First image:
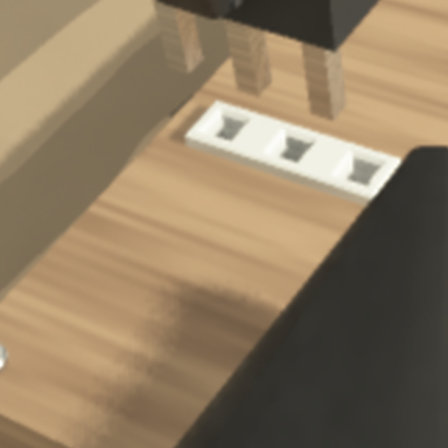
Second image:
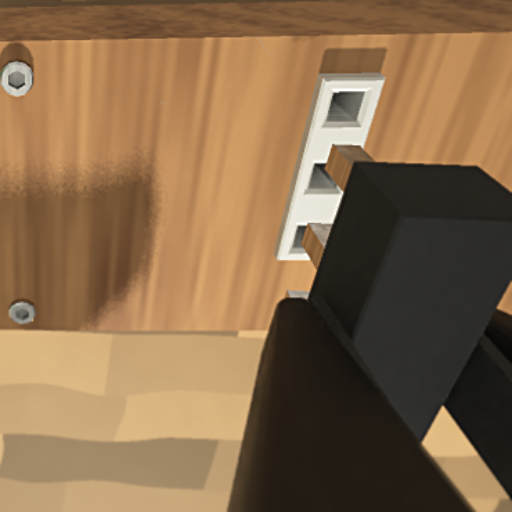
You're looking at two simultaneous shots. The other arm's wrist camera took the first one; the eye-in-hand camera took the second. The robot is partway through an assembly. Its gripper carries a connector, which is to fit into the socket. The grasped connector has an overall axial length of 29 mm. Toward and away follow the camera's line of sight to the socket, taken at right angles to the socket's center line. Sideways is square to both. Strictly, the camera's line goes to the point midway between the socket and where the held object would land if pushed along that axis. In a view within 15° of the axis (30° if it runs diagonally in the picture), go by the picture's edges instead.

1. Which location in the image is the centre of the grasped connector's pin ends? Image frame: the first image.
(254, 85)

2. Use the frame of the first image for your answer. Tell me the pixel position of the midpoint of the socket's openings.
(290, 145)

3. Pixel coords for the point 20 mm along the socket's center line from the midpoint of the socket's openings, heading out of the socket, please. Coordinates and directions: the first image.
(279, 43)

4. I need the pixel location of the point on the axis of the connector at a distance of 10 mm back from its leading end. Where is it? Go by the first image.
(245, 29)

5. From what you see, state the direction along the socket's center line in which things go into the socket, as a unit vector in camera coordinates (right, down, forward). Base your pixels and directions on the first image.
[0.05, 0.74, 0.67]

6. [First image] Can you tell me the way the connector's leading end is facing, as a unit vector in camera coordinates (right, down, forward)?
[0.08, 0.72, 0.69]

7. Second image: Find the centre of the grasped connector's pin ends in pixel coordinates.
(317, 233)

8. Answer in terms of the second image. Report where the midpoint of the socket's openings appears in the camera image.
(326, 177)

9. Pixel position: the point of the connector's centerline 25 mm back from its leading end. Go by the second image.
(386, 341)

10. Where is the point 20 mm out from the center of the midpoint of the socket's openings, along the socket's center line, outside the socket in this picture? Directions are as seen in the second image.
(377, 238)

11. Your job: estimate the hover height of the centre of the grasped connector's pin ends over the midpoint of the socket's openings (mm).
18 mm

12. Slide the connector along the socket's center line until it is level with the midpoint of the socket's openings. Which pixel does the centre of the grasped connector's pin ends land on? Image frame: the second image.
(279, 179)

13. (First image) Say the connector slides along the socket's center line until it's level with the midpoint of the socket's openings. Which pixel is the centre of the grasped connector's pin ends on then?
(266, 177)

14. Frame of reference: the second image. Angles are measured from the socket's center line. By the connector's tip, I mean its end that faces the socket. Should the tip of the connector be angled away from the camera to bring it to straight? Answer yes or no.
no

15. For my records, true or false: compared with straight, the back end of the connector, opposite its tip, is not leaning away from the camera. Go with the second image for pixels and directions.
True

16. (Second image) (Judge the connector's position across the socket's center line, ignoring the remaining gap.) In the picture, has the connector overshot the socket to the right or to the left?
It has overshot to the left.

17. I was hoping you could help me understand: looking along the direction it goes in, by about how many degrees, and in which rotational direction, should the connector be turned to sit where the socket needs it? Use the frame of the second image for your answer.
2° counterclockwise

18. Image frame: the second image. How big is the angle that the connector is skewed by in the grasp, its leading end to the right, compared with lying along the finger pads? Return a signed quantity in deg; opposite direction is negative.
3
